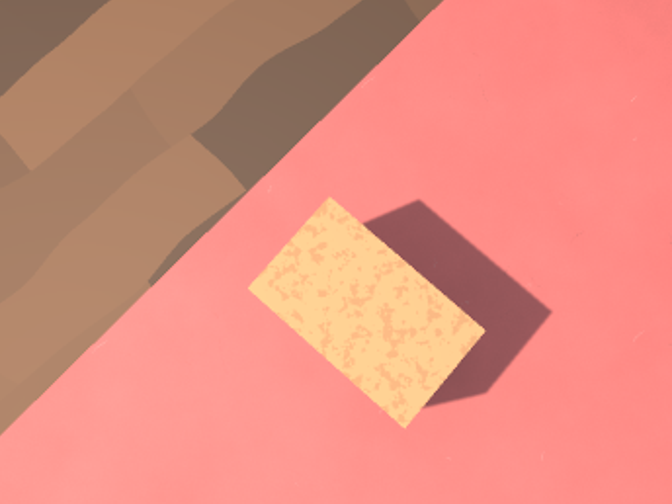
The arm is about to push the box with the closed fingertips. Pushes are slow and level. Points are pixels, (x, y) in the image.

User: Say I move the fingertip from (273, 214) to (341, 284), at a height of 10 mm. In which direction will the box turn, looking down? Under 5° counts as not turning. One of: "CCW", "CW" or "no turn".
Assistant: no turn
